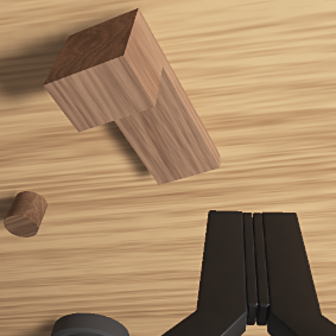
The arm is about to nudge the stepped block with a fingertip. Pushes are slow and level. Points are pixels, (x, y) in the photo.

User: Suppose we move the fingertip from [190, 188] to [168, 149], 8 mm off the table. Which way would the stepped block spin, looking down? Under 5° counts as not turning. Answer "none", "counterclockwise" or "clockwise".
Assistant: none
